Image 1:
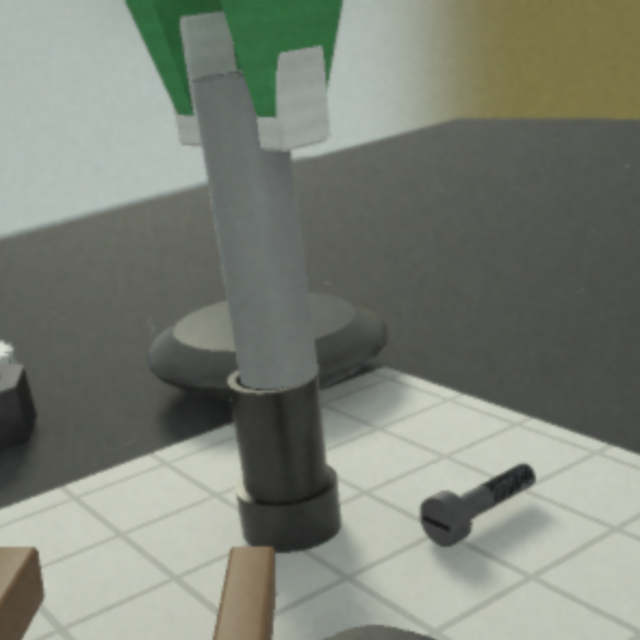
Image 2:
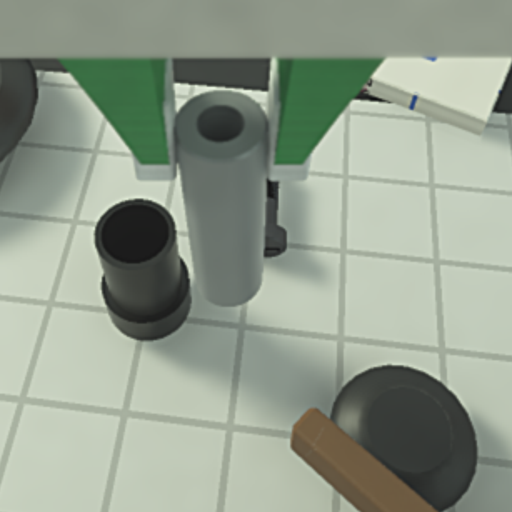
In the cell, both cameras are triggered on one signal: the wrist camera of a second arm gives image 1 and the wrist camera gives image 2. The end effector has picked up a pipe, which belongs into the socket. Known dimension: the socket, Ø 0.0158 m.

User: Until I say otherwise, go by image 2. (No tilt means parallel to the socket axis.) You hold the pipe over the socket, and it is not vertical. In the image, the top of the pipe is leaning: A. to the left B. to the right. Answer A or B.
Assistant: A
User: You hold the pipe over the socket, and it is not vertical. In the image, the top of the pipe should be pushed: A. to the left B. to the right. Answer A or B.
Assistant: B
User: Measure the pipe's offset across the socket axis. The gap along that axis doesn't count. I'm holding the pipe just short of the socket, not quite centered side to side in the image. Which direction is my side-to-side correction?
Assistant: Leftward.
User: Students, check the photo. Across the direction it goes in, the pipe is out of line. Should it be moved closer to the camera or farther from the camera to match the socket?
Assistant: Farther
